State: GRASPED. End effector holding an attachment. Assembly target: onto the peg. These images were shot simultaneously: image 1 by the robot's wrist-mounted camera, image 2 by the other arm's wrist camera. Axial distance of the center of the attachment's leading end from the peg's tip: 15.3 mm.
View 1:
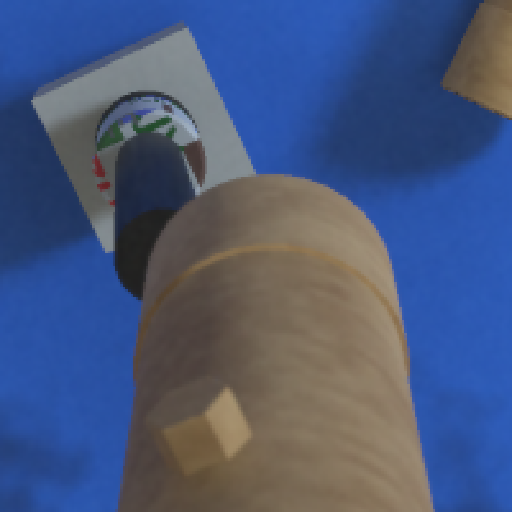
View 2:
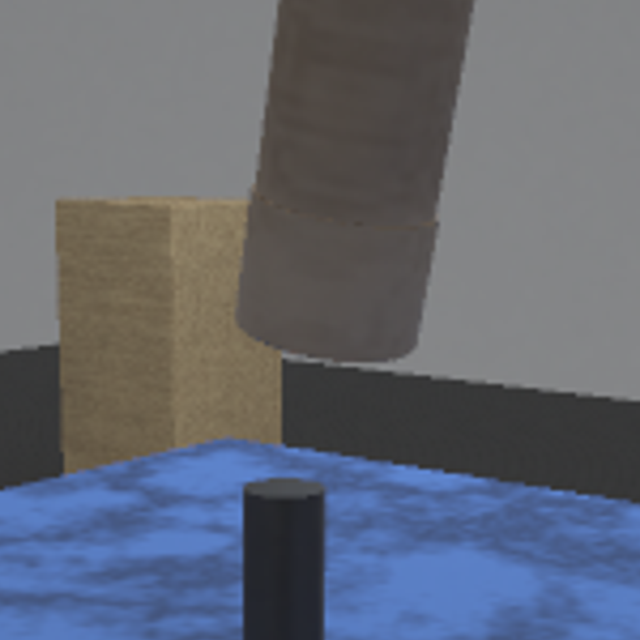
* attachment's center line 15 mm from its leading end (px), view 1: (271, 378)
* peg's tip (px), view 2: (284, 487)
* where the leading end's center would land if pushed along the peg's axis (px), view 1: (253, 252)
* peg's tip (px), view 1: (163, 257)
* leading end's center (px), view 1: (269, 288)
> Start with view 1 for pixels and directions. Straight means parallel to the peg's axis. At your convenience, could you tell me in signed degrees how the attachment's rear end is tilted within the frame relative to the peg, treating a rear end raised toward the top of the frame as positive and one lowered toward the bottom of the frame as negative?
-12.4°
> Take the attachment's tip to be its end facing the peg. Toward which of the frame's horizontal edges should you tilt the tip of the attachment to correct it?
Toward the bottom edge
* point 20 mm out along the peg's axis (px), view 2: (285, 291)
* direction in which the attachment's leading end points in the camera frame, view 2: [-0.15, 0.90, 0.41]
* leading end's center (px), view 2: (326, 331)
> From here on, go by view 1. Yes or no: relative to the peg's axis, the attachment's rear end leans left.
yes
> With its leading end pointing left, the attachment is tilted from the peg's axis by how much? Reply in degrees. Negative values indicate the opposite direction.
-4.7
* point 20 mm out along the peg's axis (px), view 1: (170, 307)
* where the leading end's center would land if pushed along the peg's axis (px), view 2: (324, 473)
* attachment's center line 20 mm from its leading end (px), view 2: (355, 140)
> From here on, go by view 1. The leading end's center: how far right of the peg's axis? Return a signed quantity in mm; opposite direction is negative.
7.9
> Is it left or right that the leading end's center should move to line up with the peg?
left
